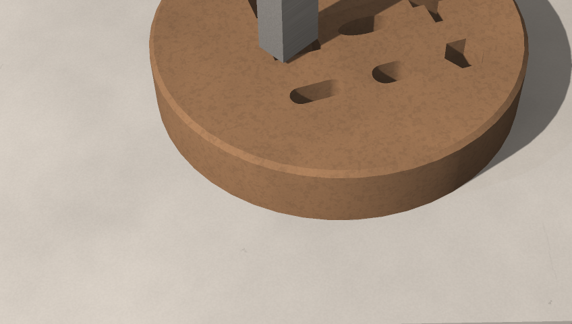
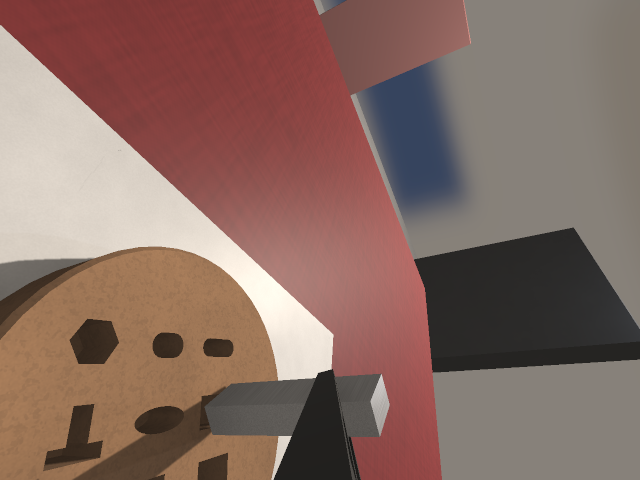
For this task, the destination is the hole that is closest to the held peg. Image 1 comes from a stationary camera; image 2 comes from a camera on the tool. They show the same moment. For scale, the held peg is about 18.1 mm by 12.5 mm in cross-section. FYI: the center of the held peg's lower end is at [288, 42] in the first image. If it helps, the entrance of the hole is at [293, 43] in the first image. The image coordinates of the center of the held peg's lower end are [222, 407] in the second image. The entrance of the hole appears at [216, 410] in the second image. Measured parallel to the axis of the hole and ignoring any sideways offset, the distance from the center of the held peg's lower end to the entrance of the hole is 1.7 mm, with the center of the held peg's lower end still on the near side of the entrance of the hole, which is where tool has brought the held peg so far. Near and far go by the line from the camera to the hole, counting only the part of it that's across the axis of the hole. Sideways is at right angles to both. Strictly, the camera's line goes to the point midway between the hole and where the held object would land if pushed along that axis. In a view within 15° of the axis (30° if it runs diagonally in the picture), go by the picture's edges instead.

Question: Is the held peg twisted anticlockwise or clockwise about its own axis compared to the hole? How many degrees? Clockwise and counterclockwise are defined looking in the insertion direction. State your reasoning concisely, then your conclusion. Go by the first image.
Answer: Across its leading end, its midline runs from [271, 54] to [305, 30]
Matched to the hole, that would run from [265, 48] to [311, 36]
So it's rolled about 26° anticlockwise
Answer: Anticlockwise, 26 degrees
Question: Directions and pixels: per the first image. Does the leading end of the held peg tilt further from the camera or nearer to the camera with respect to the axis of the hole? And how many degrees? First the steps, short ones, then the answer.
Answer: If it were straight, the held peg would be seen about 47° from end-on
It's seen about 47° from end-on
Its rear end leans 47 - 47 = 0°
Answer: 0 degrees
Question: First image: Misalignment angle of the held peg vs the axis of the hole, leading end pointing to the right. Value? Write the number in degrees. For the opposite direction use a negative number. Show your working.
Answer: Leading end at [288, 42]
10 mm back along its center line: [288, 21]
If it were straight, that would be at [288, 21]
The difference has a component of 0.0 px to the left
At about 2.78 px/mm, that's 0.0 / 2.78 = 0.0 mm
Its rear end leans asin(0.0 / 10) = 0° that way
Answer: 0
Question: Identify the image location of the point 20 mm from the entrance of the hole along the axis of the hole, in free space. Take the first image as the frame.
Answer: [292, 1]
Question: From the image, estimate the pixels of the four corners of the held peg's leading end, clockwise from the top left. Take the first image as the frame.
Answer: [259, 46], [293, 22], [318, 38], [283, 63]
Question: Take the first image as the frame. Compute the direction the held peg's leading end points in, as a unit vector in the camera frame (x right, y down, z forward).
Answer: [0.02, 0.64, 0.77]
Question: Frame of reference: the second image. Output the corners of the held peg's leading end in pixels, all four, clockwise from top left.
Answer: [204, 406], [231, 383], [238, 409], [212, 435]
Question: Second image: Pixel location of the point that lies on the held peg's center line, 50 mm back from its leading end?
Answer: [323, 404]
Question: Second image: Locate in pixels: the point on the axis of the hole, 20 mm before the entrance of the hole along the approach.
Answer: [253, 409]
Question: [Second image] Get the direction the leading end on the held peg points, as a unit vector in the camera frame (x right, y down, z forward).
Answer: [-0.89, 0.22, 0.40]
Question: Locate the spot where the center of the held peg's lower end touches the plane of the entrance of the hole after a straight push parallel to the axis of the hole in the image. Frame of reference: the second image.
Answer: [219, 408]
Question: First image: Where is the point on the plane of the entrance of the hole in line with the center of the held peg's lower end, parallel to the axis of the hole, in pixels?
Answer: [288, 45]
